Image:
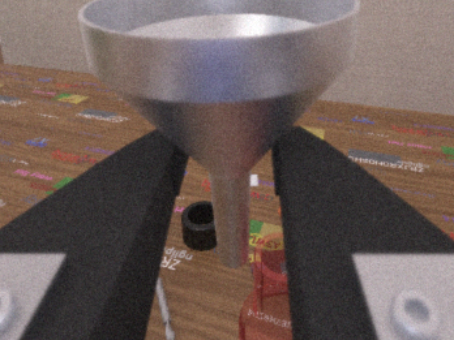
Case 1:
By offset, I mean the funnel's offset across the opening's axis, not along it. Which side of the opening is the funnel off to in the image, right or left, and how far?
Left, 14.6 mm
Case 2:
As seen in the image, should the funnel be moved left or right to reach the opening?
Right
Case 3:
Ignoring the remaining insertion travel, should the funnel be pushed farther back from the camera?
Yes.
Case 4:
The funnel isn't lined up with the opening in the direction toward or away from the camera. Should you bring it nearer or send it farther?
Farther
